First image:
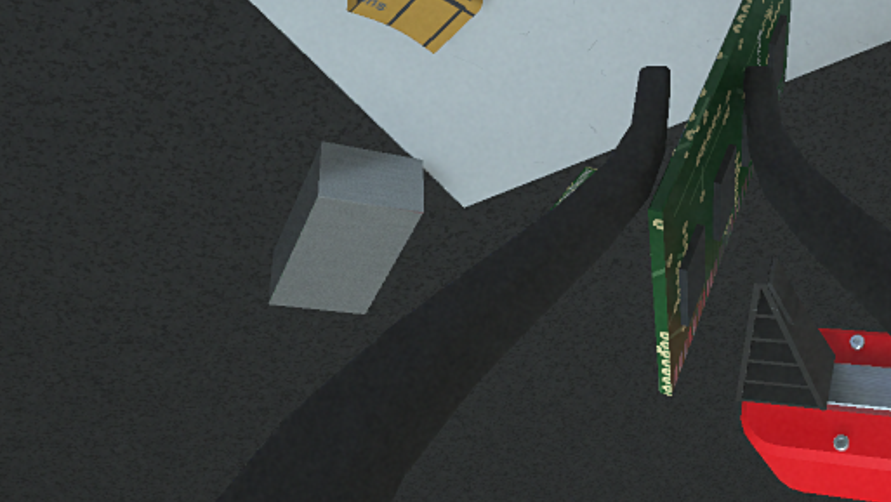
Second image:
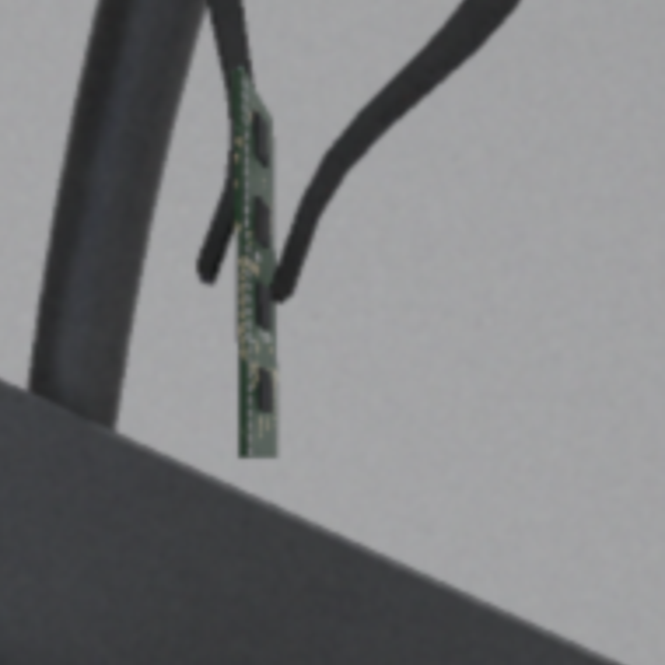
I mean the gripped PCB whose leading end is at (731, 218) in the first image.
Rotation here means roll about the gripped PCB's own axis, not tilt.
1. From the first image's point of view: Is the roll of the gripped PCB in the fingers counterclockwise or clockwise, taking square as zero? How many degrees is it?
clockwise, 17°
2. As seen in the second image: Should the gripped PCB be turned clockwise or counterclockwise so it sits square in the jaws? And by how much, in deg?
clockwise, 17°
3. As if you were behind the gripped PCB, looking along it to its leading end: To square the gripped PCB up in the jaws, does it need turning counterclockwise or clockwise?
counterclockwise
